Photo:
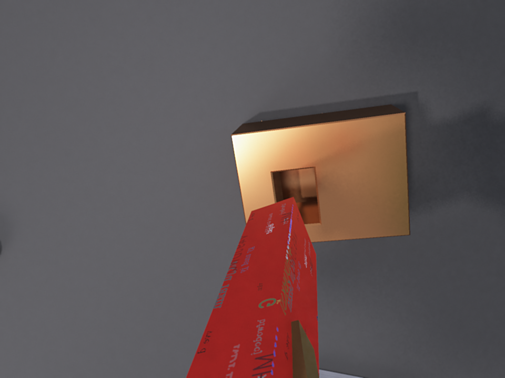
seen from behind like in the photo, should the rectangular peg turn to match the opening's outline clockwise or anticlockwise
clockwise
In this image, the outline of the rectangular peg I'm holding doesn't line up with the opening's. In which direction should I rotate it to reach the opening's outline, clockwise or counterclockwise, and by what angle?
Clockwise, 14°.
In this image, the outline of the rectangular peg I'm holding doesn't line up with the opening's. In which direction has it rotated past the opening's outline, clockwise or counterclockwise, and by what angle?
Counterclockwise, 14°.
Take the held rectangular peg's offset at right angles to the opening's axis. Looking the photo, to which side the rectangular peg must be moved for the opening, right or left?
Right
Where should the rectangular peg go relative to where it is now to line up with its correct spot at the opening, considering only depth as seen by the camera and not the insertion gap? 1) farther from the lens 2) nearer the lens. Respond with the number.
2
